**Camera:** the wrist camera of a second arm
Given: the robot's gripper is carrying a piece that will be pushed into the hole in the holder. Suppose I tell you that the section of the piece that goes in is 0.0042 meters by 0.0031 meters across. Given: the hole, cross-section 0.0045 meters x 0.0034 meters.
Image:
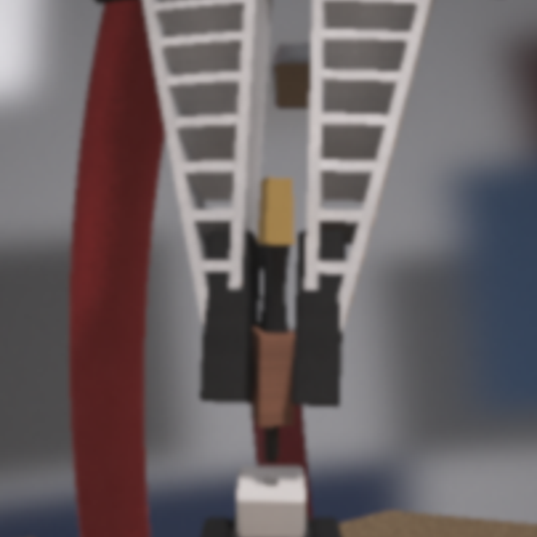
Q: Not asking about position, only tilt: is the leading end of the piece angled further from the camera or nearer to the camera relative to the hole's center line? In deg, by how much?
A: Nearer, 3 degrees
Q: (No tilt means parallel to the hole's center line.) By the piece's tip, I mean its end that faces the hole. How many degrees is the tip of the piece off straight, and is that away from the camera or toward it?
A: 3°, toward the camera
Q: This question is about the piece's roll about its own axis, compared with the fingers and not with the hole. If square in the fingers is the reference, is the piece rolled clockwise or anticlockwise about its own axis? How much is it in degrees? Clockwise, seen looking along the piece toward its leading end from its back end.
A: Can't tell exactly from this view: somewhere between 22 degrees clockwise and 46 degrees anticlockwise. I'd look again from closer, or from another side.
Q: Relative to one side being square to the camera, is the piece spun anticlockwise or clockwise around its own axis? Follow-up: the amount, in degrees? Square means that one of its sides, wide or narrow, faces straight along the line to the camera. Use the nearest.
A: Hard to tell from this view: somewhere between 10 degrees clockwise and 59 degrees anticlockwise. A closer look or another angle would help.
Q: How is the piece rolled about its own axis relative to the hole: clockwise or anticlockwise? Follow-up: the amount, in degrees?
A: Unclear from this view: probably between 17 degrees clockwise and 51 degrees anticlockwise. I'd look again from closer, or from another side.
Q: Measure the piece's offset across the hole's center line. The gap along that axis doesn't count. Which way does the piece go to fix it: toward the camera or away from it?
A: Away from the camera, 3 mm.
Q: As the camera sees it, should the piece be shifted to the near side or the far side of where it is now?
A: the far side
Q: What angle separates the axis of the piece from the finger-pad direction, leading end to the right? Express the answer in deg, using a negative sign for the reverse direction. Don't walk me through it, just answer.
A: -1
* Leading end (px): [271, 459]
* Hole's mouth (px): [271, 482]
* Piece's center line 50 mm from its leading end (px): [275, 241]
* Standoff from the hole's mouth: 8 mm
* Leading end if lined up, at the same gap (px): [271, 453]
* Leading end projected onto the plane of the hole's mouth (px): [271, 488]
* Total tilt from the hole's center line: 3 degrees
